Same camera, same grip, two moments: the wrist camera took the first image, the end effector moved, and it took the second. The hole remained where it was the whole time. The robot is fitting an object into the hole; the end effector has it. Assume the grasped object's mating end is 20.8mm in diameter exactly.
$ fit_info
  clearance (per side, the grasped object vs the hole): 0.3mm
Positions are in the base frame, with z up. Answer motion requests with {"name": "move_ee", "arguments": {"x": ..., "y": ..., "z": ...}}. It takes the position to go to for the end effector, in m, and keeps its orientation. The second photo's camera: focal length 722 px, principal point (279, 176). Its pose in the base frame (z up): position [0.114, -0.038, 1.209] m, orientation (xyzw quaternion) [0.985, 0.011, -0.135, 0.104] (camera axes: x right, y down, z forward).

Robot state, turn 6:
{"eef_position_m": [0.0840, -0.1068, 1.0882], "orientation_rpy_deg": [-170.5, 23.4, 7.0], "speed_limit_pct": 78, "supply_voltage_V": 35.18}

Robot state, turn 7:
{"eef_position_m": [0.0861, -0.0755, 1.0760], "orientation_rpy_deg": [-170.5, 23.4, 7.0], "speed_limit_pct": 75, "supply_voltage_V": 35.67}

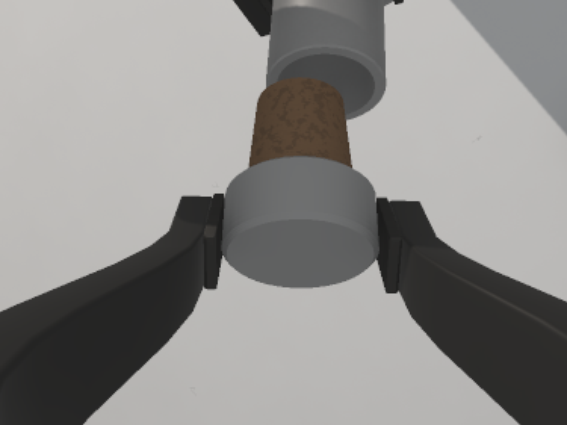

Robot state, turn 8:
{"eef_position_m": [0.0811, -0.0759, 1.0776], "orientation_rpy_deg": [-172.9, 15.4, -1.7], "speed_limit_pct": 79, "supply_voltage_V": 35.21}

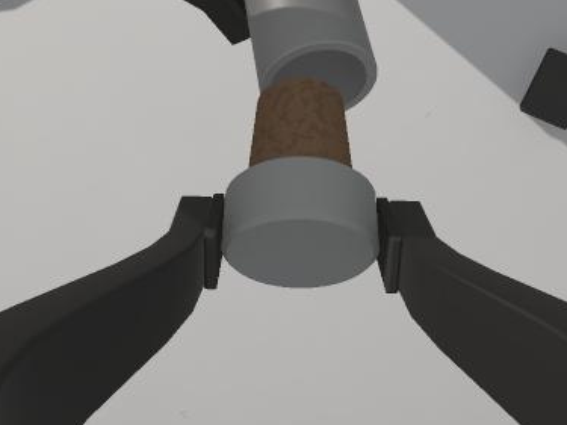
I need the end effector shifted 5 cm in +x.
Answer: {"name": "move_ee", "arguments": {"x": 0.1311, "y": -0.0759, "z": 1.0776}}
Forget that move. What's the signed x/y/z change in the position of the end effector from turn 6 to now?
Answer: [-0.0029, 0.0309, -0.0106]
